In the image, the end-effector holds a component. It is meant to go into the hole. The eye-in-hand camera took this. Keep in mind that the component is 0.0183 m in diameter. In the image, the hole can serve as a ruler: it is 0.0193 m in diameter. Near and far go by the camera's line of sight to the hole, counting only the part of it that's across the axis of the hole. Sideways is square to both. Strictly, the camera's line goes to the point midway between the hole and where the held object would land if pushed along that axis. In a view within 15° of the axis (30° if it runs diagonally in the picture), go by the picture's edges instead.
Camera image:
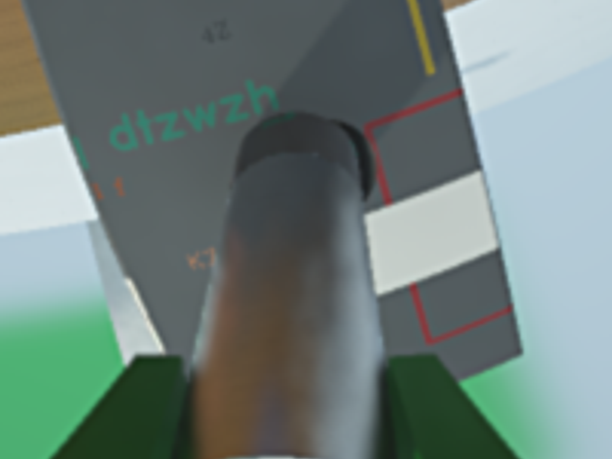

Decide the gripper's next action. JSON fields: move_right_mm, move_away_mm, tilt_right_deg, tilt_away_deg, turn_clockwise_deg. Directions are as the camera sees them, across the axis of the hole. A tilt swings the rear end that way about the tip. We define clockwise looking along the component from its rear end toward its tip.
{"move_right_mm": 2.4, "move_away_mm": 4.3, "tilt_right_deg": 10, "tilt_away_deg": -1, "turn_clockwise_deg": 0}
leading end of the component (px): x=296, y=163
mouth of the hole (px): x=317, y=174
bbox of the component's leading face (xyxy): [236, 111, 356, 212]
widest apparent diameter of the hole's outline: 123 px
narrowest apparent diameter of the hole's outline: 105 px
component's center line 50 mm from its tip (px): x=287, y=400
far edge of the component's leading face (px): x=316, y=210
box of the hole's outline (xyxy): [256, 118, 377, 226]
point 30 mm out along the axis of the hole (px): x=362, y=270
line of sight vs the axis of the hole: 26°
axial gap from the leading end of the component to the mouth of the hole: 2.6 mm
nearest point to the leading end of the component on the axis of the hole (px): x=320, y=180
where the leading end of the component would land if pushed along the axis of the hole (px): x=294, y=157
